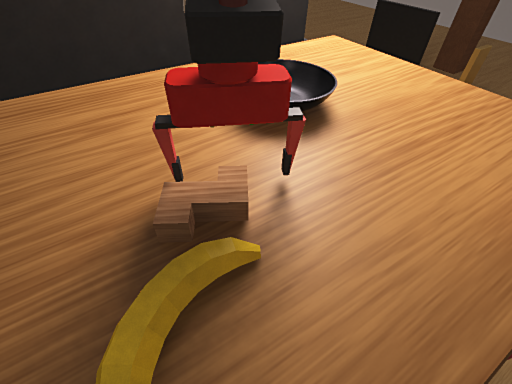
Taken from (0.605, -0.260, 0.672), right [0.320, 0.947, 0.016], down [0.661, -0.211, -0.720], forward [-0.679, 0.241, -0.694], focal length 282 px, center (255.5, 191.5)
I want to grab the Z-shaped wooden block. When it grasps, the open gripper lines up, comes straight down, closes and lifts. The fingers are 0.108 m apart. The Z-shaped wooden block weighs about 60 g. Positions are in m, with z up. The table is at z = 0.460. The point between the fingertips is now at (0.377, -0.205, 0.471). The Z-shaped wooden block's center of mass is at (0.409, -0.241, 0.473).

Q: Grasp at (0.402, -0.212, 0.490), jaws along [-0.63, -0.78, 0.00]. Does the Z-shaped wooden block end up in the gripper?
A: No
